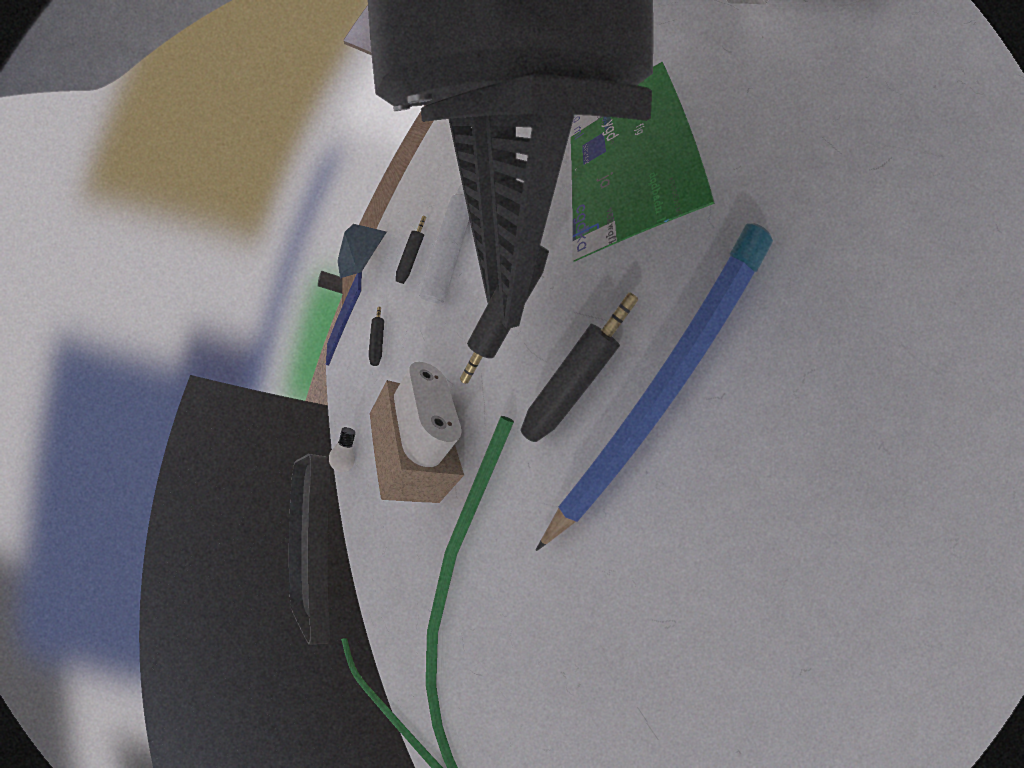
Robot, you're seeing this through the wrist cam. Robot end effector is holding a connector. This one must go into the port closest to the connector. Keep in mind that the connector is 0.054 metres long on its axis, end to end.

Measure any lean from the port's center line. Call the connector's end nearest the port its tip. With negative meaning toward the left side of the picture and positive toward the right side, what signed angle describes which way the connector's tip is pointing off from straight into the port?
+6°

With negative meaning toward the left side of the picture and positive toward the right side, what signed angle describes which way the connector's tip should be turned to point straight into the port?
-6°

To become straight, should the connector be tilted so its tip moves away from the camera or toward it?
It should be tilted so its tip moves away from the camera.

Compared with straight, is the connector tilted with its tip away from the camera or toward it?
It's tilted with its tip toward the camera.

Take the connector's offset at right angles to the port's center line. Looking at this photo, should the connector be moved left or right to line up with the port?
It should be moved right.

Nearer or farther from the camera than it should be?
farther

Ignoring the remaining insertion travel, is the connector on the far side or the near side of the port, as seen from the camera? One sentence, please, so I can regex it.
It is on the far side.

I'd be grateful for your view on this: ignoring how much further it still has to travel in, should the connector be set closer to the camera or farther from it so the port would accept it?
closer
